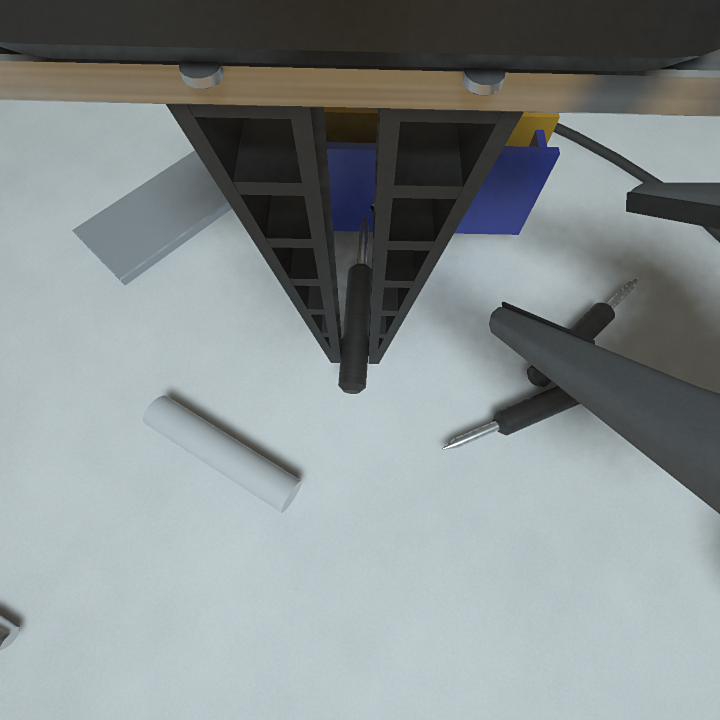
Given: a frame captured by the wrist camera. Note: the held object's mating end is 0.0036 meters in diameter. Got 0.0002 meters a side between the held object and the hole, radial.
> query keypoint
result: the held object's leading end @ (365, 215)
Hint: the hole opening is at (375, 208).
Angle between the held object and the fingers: 95.4°
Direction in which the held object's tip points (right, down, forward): [0.07, -0.95, 0.30]
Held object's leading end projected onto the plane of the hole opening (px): (365, 200)
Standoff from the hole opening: 7.5 mm
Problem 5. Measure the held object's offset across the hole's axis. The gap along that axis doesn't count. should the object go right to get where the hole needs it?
yes
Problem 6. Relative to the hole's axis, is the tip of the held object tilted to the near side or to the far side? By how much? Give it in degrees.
Near side, 4.9°
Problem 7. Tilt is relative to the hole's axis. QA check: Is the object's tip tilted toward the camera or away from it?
The tip is tilted 4.9° toward the camera.
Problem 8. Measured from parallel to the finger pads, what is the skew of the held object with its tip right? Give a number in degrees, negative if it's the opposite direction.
2.8
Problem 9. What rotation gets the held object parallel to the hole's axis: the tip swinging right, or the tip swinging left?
Left
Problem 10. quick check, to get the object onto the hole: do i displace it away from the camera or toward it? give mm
away from the camera, 4.6 mm
